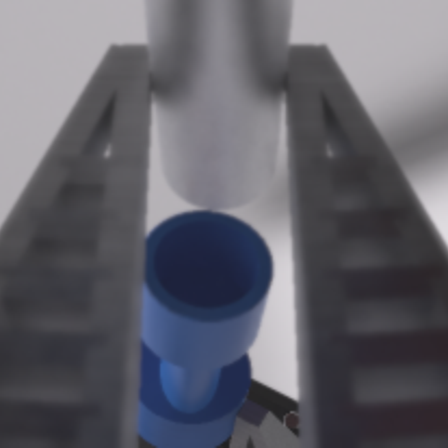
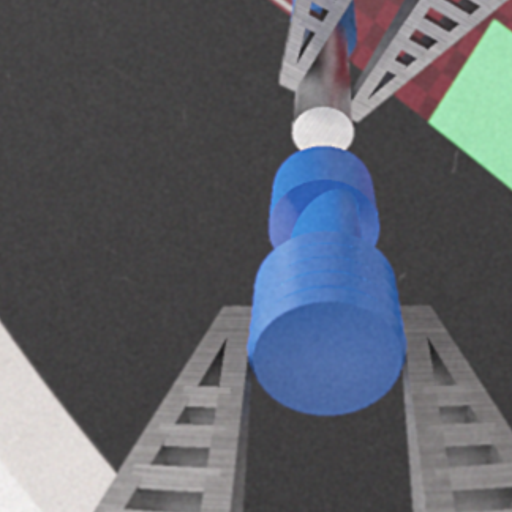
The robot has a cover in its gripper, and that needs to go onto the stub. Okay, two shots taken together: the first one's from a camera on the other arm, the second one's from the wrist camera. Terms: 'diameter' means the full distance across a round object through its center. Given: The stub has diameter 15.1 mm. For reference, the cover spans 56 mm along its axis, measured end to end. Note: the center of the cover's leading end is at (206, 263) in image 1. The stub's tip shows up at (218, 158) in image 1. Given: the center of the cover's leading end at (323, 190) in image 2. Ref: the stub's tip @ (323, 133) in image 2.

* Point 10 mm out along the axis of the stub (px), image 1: (218, 191)
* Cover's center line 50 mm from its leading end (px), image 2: (326, 334)
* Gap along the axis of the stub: 29 mm
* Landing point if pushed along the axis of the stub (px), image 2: (323, 119)
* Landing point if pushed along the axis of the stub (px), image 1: (204, 181)
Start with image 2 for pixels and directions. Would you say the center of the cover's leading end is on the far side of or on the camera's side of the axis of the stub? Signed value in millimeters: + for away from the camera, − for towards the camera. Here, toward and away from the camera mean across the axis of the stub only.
-4
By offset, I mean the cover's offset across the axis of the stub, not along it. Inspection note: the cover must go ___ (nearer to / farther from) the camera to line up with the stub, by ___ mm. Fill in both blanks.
Farther from, 4 mm
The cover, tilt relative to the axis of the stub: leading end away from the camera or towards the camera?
Away
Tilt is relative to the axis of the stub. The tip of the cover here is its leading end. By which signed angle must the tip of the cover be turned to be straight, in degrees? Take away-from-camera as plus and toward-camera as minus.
-12°
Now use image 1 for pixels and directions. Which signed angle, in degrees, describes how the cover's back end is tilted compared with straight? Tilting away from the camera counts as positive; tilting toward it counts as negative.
-10°
